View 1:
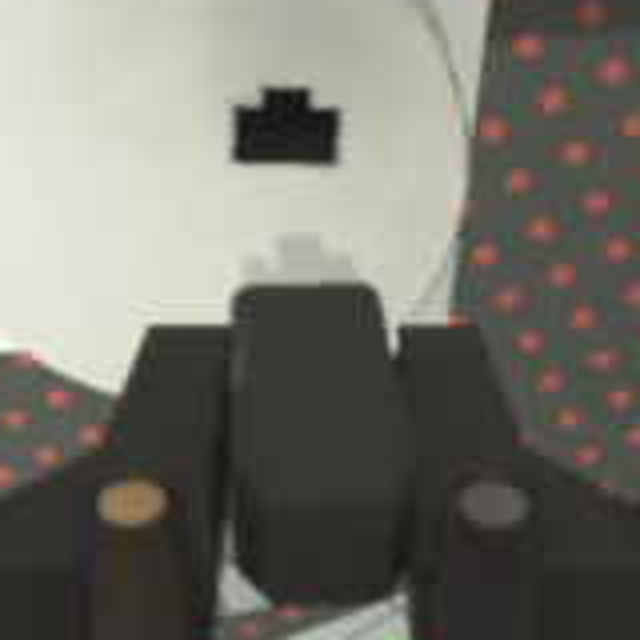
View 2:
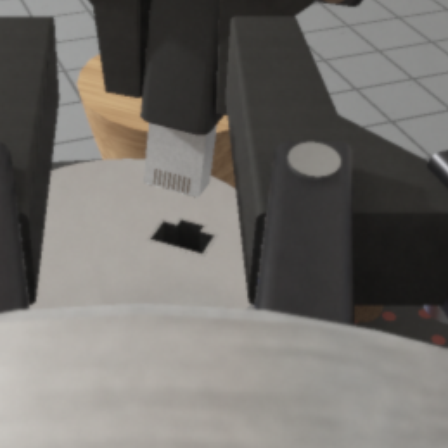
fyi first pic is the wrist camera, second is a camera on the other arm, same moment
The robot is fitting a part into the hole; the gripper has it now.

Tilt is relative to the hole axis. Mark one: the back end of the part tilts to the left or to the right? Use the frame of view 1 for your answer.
right
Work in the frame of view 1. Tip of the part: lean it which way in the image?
Right
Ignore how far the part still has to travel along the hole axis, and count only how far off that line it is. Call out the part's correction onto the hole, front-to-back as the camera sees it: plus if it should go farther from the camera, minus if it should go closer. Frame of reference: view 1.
-7.7 mm
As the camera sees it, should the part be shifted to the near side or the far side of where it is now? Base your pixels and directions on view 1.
the near side
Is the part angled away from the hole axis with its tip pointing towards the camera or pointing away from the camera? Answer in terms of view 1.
Away
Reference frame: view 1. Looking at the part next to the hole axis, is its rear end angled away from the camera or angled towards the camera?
Towards
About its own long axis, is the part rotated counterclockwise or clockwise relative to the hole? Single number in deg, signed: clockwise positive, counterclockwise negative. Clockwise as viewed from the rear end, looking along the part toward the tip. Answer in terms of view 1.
-2
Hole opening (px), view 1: (285, 135)
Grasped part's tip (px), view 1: (297, 282)
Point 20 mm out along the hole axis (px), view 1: (286, 220)
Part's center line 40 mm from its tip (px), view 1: (321, 495)
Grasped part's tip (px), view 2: (176, 183)
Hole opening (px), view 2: (182, 237)
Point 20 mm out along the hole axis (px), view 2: (184, 159)
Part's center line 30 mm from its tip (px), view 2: (192, 43)
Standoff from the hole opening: 19.3 mm
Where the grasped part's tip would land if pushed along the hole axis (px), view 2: (174, 259)
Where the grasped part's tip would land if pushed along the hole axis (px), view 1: (296, 197)
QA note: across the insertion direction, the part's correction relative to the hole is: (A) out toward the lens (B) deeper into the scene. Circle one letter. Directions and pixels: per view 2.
B
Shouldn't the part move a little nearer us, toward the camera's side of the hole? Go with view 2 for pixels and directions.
No
